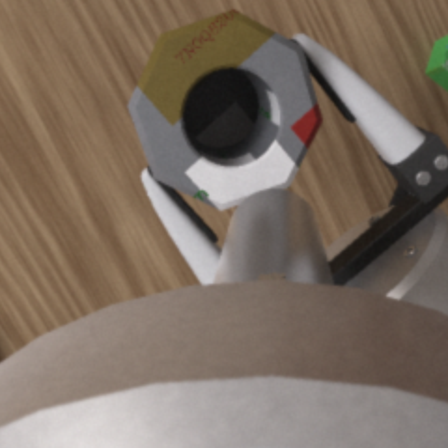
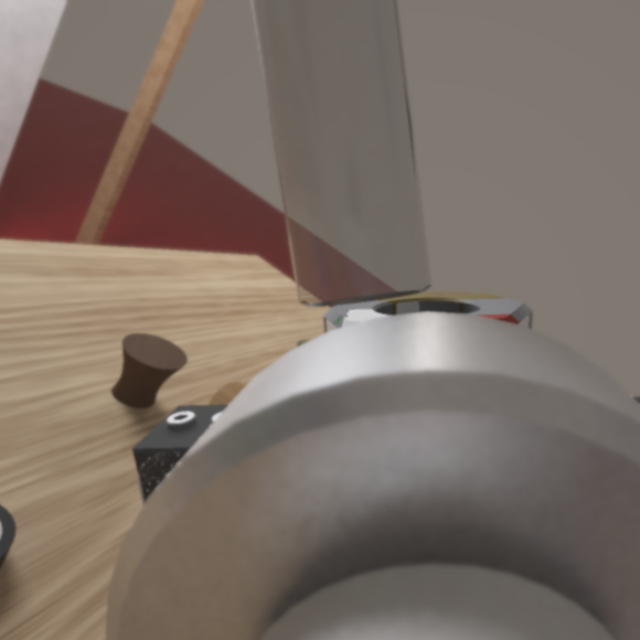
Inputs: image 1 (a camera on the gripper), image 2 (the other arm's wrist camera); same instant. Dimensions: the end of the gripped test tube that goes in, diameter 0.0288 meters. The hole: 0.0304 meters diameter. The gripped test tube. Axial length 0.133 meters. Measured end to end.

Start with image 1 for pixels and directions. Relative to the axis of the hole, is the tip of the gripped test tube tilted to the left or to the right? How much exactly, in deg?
Right, 8 degrees
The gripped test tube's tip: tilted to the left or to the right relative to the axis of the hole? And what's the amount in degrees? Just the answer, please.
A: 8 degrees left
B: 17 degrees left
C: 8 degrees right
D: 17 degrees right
C
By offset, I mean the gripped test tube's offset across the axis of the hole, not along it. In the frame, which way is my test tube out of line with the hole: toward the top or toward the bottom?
bottom
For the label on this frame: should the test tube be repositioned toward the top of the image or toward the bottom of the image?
Top
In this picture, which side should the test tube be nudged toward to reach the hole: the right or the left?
It should be nudged toward the left.
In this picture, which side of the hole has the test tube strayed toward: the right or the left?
It has strayed toward the right.
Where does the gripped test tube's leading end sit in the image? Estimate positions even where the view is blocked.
(274, 233)
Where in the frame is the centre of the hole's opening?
(232, 118)
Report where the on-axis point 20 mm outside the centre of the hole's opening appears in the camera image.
(237, 123)
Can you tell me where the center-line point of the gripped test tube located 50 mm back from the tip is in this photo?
(273, 273)
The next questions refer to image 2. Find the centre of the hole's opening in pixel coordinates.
(427, 306)
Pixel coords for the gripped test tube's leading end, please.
(366, 298)
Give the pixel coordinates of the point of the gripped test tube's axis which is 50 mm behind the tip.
(332, 53)
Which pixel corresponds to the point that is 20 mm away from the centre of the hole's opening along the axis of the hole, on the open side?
(426, 235)
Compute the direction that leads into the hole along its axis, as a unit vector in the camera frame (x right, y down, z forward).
[0.03, 0.97, 0.23]
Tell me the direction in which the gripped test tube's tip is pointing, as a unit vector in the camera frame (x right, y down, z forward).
[0.12, 0.98, 0.14]
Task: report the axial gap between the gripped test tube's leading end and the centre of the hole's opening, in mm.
8.3 mm
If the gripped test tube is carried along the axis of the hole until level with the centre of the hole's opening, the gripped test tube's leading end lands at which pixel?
(368, 335)
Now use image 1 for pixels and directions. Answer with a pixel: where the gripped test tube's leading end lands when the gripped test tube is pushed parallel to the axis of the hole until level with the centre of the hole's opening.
(270, 227)
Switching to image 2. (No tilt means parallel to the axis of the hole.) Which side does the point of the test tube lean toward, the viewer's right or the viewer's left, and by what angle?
The viewer's right, 5°
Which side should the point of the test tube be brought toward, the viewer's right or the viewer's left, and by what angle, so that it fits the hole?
The viewer's left, 5°
